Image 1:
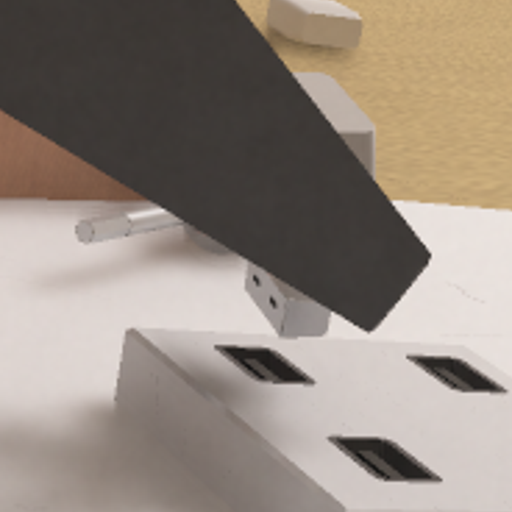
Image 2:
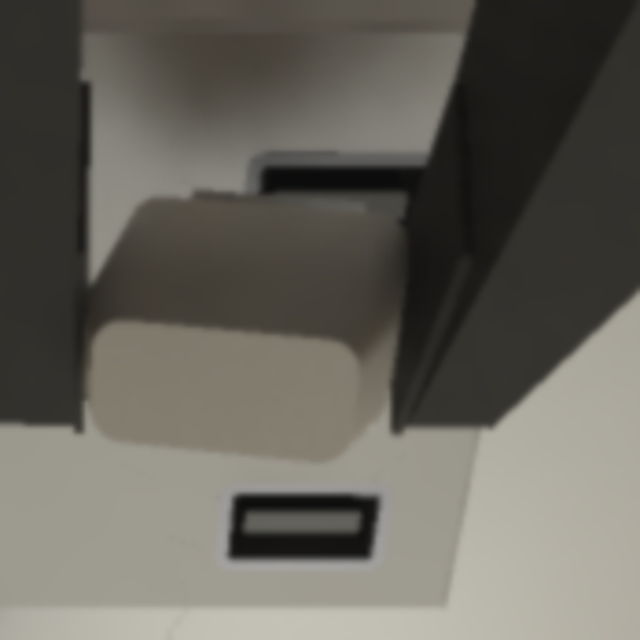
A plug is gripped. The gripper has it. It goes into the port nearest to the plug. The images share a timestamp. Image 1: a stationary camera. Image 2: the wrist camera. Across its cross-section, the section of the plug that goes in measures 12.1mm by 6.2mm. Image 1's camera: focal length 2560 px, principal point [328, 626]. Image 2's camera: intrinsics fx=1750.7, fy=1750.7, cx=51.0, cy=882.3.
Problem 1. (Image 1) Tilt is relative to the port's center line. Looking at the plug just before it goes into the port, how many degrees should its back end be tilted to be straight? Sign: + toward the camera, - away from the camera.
-14°
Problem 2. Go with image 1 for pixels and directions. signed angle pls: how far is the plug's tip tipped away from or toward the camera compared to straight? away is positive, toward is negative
+14°
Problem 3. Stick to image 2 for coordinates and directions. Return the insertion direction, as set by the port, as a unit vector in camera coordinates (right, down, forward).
[0.00, -0.70, 0.71]
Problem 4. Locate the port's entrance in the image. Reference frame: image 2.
[341, 210]
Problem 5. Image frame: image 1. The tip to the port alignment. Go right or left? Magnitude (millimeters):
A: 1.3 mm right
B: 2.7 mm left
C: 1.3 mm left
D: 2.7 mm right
C
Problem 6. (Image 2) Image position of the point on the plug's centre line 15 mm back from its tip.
[248, 316]
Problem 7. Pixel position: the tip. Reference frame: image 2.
[275, 240]
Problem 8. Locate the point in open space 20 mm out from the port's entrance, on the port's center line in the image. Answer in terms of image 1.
[293, 206]
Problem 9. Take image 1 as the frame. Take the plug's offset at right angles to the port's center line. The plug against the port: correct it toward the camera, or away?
away
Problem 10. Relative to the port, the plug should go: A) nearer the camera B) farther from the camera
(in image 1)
B
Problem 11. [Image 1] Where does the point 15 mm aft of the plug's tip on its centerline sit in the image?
[305, 199]
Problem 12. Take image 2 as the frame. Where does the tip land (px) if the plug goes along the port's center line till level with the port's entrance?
[265, 189]
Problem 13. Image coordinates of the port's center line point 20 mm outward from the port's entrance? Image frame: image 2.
[377, 340]
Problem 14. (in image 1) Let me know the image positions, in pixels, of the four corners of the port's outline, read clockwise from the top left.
[220, 347], [268, 350], [309, 382], [260, 380]
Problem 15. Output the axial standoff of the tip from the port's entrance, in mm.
8.4
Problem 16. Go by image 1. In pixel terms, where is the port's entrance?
[264, 364]
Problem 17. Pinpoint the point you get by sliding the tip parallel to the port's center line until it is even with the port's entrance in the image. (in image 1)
[272, 379]
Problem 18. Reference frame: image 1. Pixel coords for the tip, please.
[284, 312]
